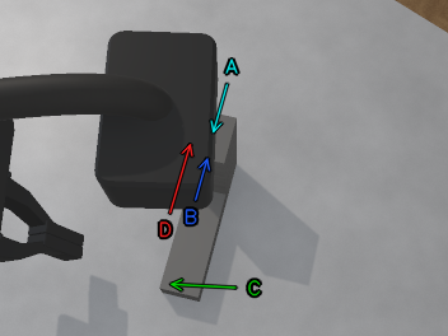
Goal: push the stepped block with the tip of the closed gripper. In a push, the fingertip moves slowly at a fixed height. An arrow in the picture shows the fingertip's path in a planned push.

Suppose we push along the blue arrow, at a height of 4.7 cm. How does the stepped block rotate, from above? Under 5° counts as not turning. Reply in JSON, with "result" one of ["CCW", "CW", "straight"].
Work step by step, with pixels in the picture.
The push goes from (195, 200) to (207, 159).
In the picture, it goes mostly up.
The center of mass is at (205, 190). Projected to the push's height, it's at (203, 175).
The push's line passes through the center of mass.
Pushing up, through the center of mass, slides it with almost no turn.
Answer: {"result": "straight"}
